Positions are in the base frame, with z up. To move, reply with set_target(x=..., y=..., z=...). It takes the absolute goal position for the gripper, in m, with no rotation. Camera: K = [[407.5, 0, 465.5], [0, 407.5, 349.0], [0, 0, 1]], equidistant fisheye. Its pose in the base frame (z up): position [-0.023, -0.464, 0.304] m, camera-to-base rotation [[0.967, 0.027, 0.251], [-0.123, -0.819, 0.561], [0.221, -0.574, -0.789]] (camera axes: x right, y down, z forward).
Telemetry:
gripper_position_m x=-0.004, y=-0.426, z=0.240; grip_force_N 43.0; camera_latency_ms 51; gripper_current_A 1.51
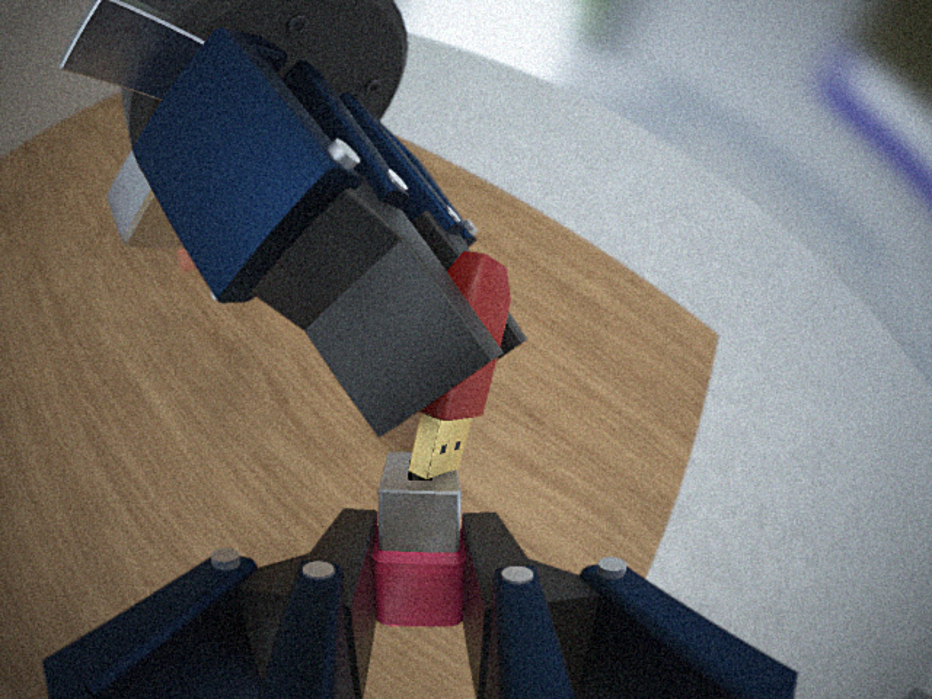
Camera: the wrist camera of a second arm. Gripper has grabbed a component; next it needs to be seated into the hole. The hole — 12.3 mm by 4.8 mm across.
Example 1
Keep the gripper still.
set_target(x=-0.004, y=-0.426, z=0.240)

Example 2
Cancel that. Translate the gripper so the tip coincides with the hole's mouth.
set_target(x=-0.006, y=-0.425, z=0.236)

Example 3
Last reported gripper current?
1.51 A
